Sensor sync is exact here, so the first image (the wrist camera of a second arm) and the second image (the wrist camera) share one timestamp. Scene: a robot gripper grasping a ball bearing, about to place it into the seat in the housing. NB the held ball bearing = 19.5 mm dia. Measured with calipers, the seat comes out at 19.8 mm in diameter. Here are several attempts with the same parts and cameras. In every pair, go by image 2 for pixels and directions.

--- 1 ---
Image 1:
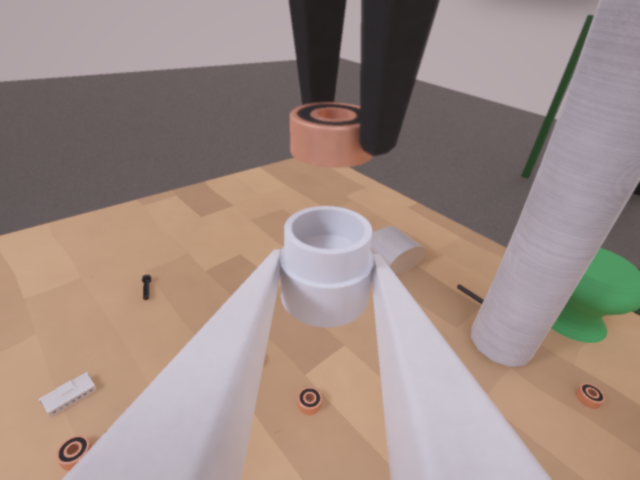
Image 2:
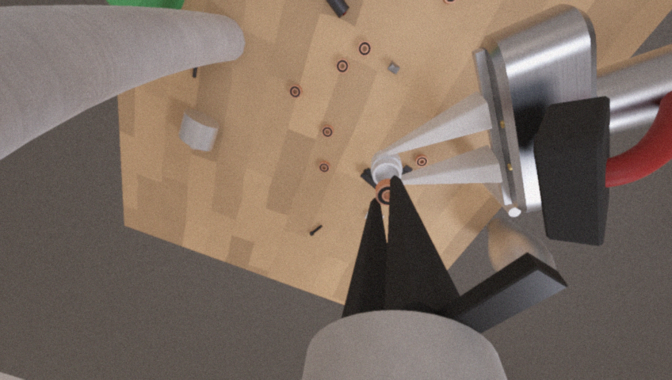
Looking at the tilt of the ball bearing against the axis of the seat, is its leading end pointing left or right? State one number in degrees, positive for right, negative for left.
0
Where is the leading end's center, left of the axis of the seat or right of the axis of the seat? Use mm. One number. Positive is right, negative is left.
0.0

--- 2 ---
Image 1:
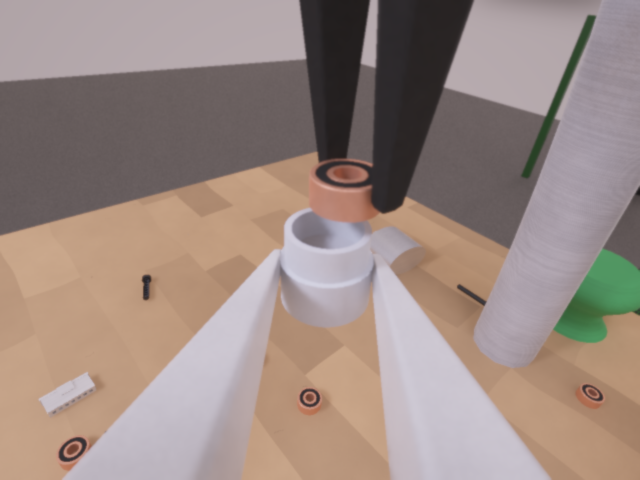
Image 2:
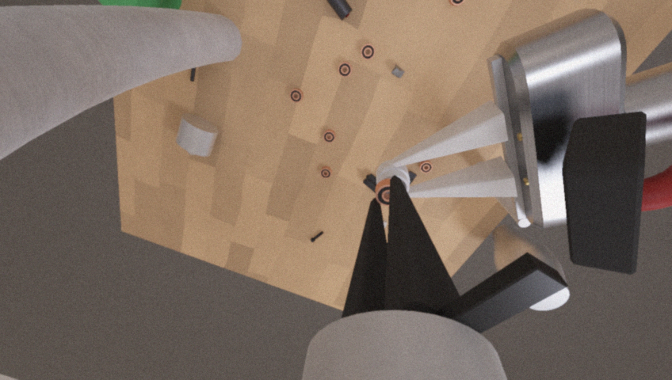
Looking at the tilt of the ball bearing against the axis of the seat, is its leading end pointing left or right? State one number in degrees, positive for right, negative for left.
0
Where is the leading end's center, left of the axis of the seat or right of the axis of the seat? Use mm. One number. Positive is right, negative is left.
-4.3

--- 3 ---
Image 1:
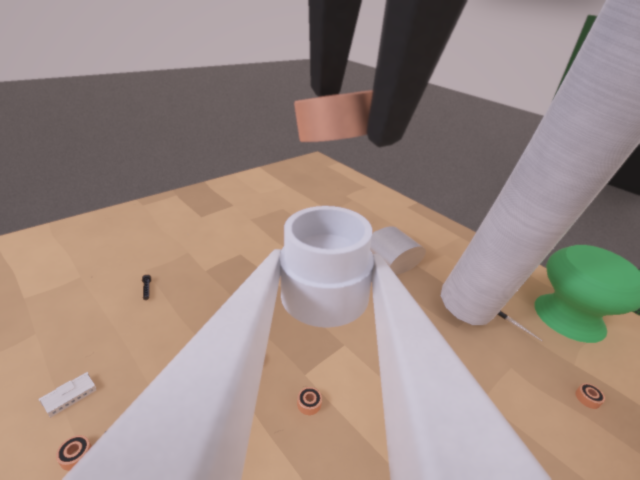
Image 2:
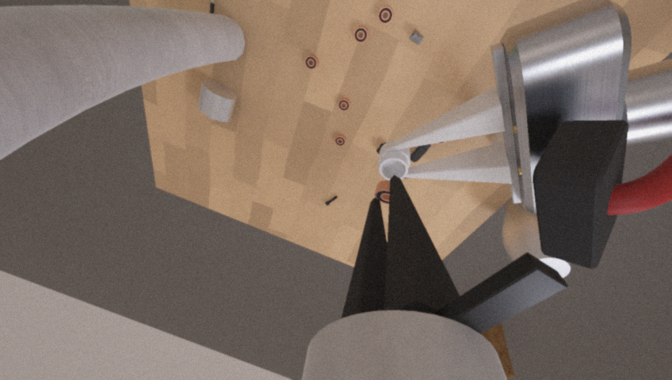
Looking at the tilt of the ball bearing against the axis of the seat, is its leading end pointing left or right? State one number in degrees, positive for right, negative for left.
9
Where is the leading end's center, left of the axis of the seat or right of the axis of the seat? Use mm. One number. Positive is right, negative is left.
-2.0
